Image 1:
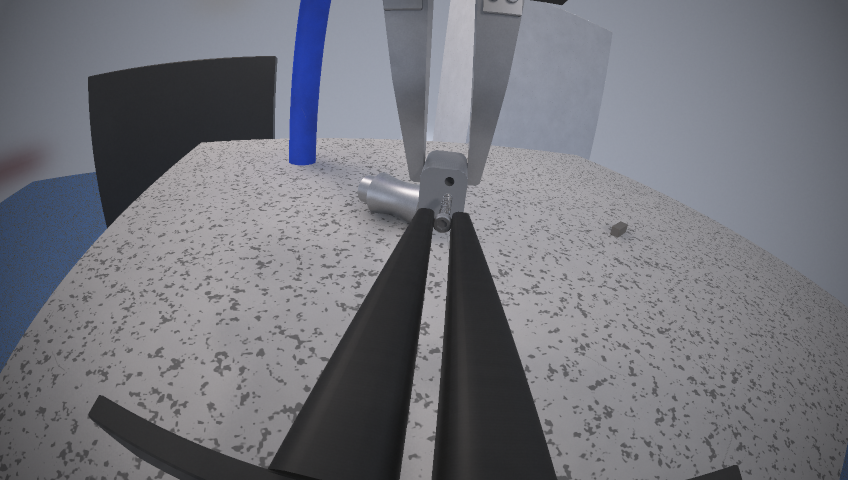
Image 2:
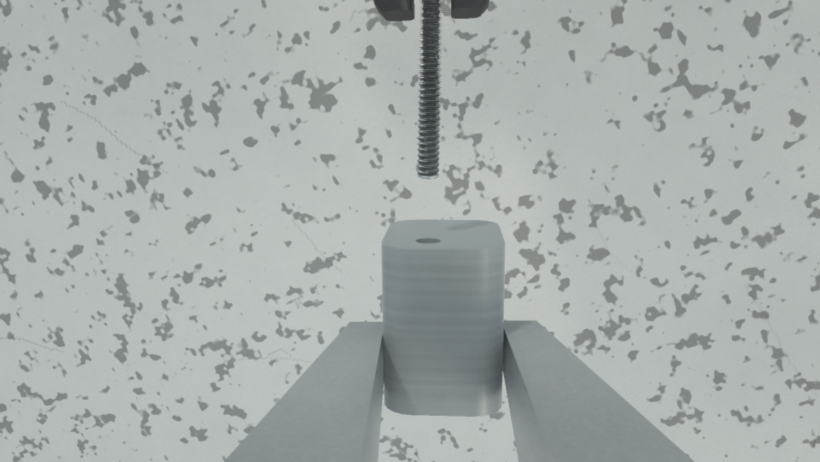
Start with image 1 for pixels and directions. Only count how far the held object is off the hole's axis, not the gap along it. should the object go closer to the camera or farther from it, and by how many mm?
closer to the camera, 3.3 mm
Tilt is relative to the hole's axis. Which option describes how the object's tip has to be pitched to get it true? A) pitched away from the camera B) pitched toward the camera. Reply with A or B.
B
